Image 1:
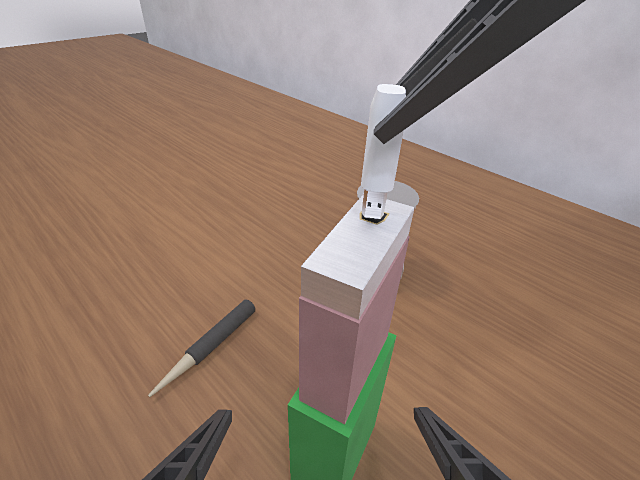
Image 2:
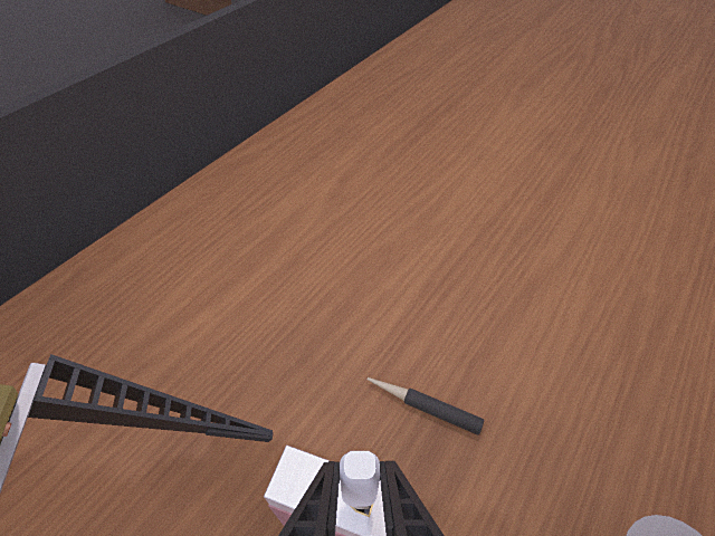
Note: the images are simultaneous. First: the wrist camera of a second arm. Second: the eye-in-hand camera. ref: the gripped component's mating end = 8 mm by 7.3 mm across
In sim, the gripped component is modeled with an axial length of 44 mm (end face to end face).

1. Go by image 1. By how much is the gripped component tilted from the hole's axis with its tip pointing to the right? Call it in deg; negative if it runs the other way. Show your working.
Tip at (372, 213)
30 mm back along its center line: (384, 133)
If it were straight, that would be at (383, 134)
The difference has a component of 1.0 px to the right
At about 3.19 px/mm, that's 1.0 / 3.19 = 0.3 mm
Its top leans asin(0.3 / 30) = 1° that way, so its tip points to the left
Final answer: -1
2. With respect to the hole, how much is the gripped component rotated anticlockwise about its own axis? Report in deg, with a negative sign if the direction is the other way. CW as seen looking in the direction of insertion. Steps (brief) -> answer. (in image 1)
Across its tip, its midline runs from (361, 211) to (383, 214)
Matched to the hole, that would run from (362, 209) to (382, 216)
So it's rolled about 20° anticlockwise
Final answer: +20
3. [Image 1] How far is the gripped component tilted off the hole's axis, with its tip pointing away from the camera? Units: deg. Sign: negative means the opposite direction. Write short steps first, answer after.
If it were straight, the gripped component would be seen about 56° from end-on
It's seen about 58° from end-on
Its top leans 58 - 56 = 2° further from the camera, so its tip points nearer to the camera
Final answer: -2
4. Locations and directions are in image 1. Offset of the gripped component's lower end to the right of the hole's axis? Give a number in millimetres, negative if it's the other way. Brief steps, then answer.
Tip at (372, 213), hole at (372, 215)
Gap along the axis ≈ 2.0 mm
Pushed straight in, it lands at (371, 217)
Its miss has a component of 0.7 px to the left
Scale that way ≈ 2.74 px/mm
Offset = 0.7 / 2.74 = 0.3 mm
Final answer: -0.3
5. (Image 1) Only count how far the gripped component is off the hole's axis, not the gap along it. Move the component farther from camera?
Yes
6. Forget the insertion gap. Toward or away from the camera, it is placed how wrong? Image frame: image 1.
Too much toward the camera
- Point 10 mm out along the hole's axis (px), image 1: (376, 192)
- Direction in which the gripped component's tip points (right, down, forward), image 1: [-0.05, 0.80, 0.60]
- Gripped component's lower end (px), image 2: (359, 497)
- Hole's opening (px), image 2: (362, 499)
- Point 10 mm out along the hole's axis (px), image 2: (362, 493)
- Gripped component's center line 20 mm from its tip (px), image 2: (359, 484)
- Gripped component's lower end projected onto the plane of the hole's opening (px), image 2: (359, 498)
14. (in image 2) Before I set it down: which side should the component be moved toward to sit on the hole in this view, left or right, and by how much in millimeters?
Right, 1.3 millimeters
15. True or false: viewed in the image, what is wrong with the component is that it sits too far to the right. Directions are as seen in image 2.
False
